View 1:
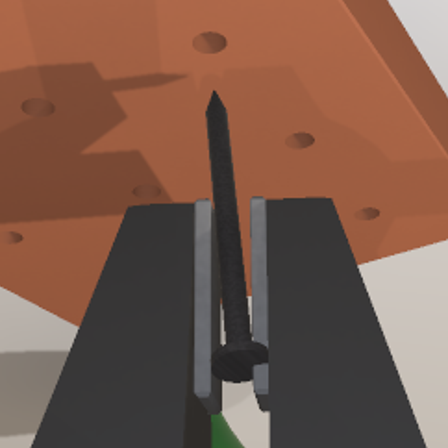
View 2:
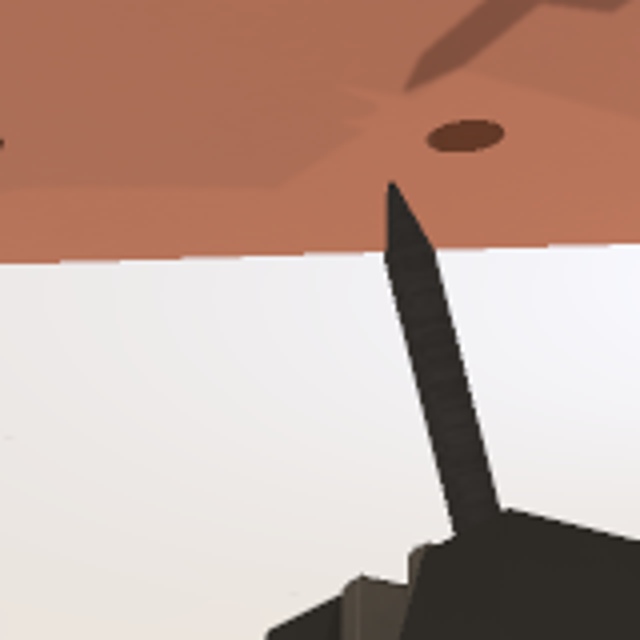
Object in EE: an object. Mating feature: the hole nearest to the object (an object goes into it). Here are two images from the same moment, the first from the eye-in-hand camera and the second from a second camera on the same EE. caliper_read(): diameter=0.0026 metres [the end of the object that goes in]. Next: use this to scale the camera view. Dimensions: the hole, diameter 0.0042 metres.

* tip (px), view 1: [214, 91]
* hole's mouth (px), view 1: [209, 43]
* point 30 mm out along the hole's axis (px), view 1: [218, 266]
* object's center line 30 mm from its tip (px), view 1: [233, 287]
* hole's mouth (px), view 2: [465, 136]
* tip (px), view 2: [391, 182]
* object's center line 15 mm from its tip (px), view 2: [463, 467]
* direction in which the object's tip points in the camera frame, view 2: [-0.26, -0.96, 0.09]
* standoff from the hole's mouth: 3.5 mm
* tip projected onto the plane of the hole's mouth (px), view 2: [383, 120]
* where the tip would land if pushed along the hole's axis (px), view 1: [213, 69]
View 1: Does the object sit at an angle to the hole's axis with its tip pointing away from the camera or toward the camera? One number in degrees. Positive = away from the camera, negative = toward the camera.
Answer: 12
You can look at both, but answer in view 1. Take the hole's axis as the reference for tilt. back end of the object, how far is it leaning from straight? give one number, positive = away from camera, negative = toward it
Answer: -12°
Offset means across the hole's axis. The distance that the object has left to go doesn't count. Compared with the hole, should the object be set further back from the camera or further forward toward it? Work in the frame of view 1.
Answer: Further forward
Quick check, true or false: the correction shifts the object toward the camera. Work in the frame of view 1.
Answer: True
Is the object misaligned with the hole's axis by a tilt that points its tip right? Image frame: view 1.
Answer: no
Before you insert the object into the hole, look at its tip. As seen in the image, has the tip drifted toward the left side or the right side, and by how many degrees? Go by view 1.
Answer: The left side, 2 degrees
